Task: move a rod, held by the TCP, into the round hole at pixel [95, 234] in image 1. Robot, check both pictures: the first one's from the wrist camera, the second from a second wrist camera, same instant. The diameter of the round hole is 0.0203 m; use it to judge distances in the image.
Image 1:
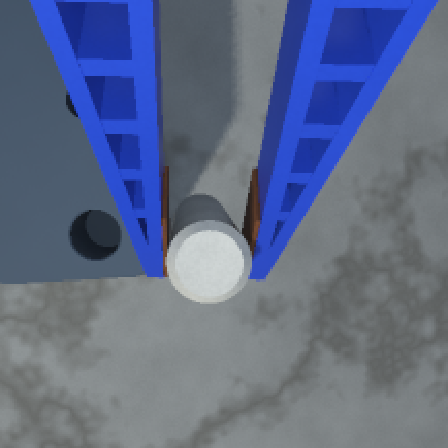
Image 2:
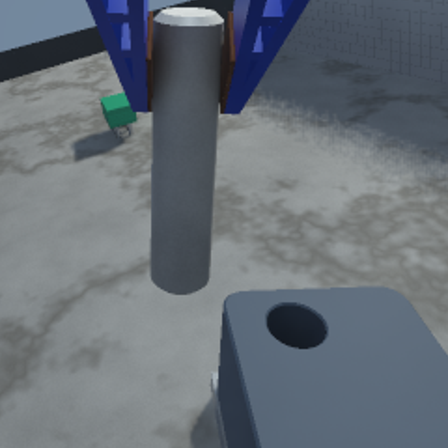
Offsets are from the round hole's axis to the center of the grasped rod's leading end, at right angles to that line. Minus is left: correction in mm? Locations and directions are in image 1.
-41.4 mm
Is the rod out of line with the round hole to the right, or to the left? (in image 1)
right
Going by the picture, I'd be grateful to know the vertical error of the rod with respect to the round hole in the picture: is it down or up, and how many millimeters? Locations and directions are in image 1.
Up, 8.6 mm
